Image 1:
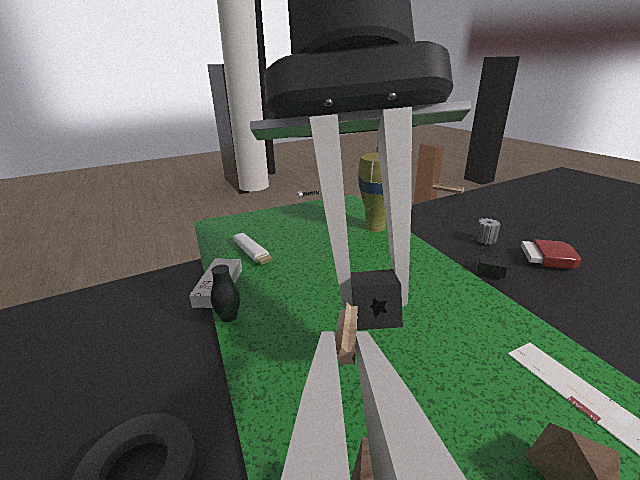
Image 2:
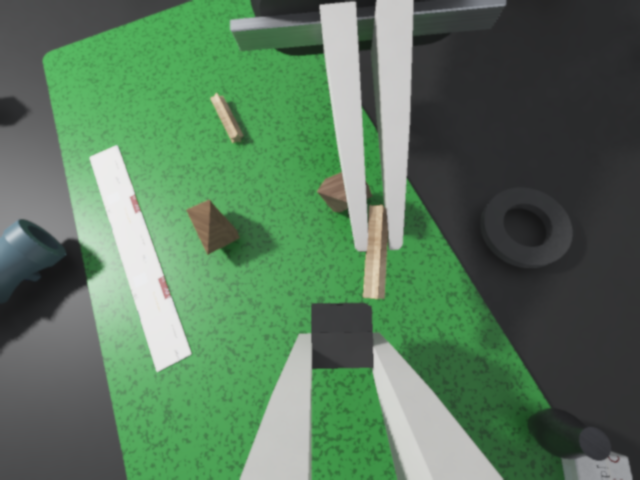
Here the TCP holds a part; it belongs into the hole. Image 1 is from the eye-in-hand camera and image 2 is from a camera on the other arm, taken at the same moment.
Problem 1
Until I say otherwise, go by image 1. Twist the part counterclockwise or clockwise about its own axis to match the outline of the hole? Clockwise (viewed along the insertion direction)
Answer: counterclockwise
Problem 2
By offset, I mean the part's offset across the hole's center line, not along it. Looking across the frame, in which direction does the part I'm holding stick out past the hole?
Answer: To the left.
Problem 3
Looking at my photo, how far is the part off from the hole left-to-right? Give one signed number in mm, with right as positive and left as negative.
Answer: -15 mm
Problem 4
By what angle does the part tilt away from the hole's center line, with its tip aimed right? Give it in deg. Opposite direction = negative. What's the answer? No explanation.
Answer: 6
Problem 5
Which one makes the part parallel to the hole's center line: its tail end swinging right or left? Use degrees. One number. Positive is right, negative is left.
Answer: 6
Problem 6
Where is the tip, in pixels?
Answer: (349, 310)
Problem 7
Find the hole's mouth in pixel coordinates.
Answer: (377, 307)
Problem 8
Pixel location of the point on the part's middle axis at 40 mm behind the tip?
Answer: (345, 356)
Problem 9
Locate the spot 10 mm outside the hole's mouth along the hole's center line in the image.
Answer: (380, 316)
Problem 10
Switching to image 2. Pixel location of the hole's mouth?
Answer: (339, 304)
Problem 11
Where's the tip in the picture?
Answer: (373, 297)
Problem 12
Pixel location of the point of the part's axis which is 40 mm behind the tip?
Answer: (378, 208)
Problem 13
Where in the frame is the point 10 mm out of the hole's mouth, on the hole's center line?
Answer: (338, 281)
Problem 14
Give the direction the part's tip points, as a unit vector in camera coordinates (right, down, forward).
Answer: [-0.08, 0.99, -0.14]
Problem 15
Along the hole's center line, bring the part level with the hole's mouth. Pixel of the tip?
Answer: (373, 304)
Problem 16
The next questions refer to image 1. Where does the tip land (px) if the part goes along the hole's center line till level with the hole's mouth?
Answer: (349, 308)
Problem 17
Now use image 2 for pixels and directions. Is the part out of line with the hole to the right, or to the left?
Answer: right
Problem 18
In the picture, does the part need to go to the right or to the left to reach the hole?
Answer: It needs to go to the left.
